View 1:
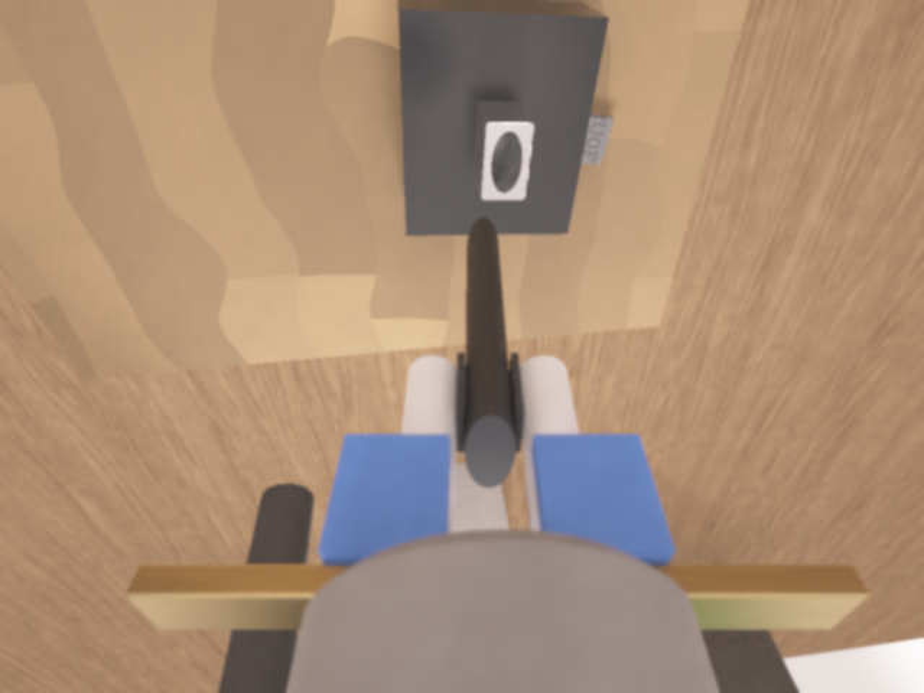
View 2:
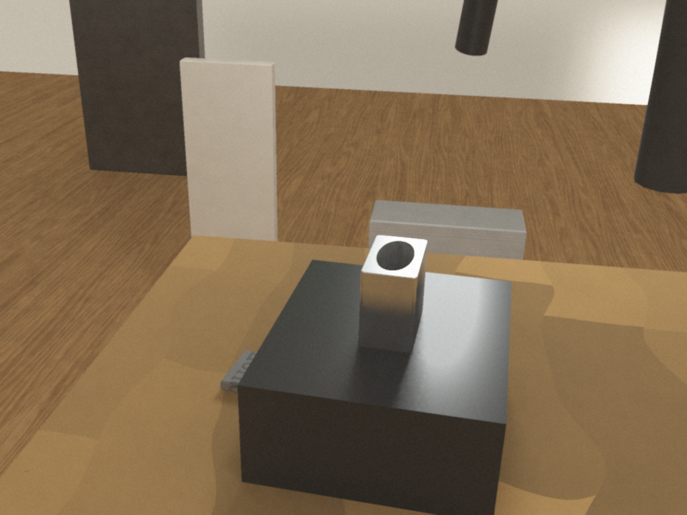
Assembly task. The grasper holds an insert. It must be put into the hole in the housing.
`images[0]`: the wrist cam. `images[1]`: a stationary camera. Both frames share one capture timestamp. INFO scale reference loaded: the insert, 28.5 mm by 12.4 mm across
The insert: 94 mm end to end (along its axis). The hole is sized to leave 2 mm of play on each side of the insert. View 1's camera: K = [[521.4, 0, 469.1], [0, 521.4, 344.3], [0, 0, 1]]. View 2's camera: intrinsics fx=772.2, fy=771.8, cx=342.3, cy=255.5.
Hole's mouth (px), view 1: (506,163)
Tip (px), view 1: (482,251)
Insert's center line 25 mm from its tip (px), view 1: (484,289)
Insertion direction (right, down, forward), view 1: [-0.11, -0.65, 0.75]
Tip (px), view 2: (470,49)
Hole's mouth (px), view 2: (395,255)
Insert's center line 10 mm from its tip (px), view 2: (476,22)
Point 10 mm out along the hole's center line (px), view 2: (396,234)
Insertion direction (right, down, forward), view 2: [-0.02, 0.91, 0.42]
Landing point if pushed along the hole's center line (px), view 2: (451,262)
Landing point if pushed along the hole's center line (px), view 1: (459,161)
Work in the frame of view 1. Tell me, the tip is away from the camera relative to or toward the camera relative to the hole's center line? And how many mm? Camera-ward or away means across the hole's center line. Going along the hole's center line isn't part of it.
10 mm toward
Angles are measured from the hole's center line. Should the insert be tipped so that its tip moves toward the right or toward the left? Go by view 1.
Its tip should move toward the left.
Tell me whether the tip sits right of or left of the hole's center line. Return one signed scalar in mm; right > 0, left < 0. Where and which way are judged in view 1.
-22
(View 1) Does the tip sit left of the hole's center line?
Yes
